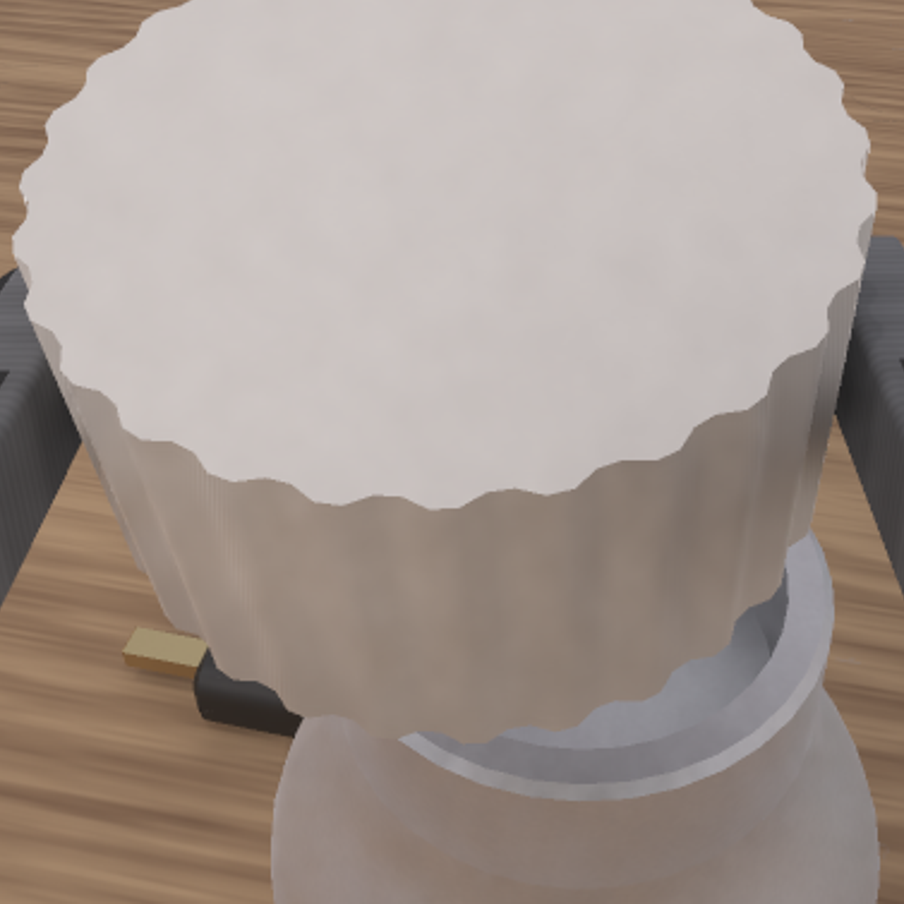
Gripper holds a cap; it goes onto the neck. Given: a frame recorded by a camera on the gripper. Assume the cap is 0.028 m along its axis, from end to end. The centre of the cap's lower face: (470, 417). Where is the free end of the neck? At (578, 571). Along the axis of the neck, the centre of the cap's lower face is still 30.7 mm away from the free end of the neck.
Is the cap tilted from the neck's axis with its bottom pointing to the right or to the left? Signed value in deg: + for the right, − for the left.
1

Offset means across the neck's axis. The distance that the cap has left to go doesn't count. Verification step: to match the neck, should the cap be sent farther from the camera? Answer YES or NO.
YES

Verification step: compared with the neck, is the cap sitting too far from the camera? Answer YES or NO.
NO

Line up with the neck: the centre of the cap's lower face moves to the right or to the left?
right

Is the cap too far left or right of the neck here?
left

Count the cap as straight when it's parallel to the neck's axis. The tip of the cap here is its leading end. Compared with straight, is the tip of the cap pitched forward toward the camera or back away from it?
The tip is pitched back away from the camera.

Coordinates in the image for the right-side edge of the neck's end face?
(821, 569)

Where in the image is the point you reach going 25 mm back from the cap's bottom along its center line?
(447, 189)

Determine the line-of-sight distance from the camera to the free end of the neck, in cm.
14.5 cm

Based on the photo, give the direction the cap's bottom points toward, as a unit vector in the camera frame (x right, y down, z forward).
[0.04, 0.67, 0.74]

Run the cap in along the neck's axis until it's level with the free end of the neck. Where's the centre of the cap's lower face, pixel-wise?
(480, 656)
